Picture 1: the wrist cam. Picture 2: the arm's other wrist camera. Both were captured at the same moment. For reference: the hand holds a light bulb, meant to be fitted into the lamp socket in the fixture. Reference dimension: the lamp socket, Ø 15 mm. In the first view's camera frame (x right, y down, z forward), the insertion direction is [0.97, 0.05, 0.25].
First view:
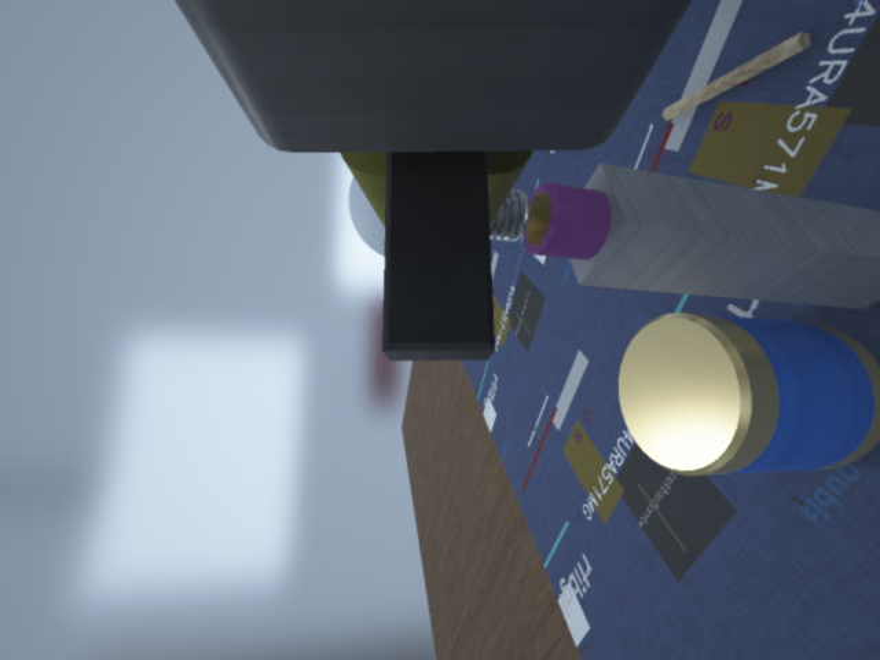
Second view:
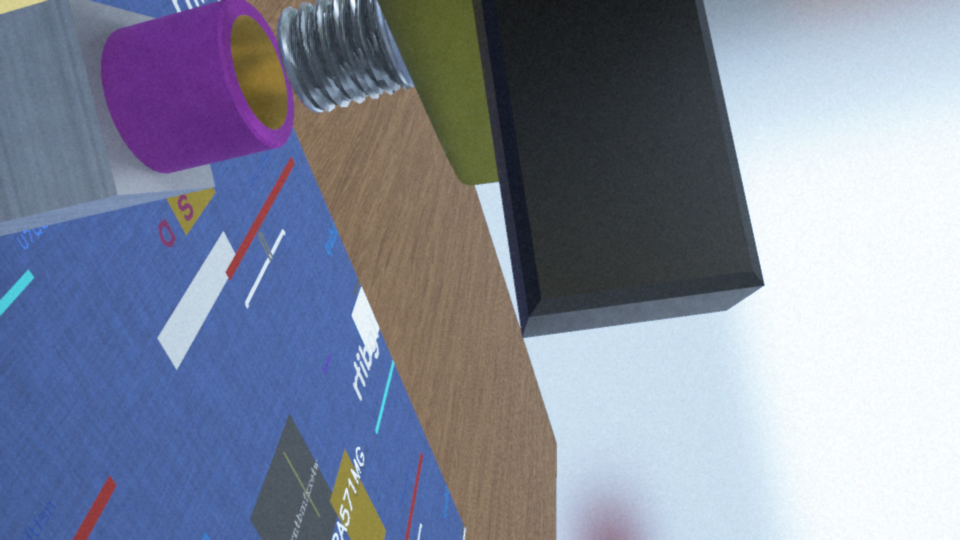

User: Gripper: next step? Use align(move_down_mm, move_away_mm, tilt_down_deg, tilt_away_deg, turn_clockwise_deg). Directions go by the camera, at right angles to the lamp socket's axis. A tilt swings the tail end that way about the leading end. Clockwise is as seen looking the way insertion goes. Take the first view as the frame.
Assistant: align(0.0, 0.1, -1, 1, 0)

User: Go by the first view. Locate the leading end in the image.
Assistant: (518, 216)

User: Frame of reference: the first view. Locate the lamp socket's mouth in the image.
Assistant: (537, 219)

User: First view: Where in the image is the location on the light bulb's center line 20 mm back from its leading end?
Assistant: (449, 209)

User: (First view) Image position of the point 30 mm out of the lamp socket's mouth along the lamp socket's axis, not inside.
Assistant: (433, 206)

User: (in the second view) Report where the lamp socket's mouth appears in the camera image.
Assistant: (260, 72)

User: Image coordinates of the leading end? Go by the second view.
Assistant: (301, 62)

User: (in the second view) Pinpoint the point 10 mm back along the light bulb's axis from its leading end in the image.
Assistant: (373, 41)

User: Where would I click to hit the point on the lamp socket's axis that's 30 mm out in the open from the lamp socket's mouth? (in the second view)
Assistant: (481, 16)

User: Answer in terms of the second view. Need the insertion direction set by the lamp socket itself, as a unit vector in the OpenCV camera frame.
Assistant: [-0.96, 0.18, 0.21]

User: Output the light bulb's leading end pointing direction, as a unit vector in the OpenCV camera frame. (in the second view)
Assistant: [-0.95, 0.21, 0.22]

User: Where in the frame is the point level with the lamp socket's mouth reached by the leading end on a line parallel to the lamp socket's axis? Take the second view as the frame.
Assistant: (260, 72)

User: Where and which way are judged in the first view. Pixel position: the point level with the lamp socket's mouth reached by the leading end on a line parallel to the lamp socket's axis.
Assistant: (537, 219)
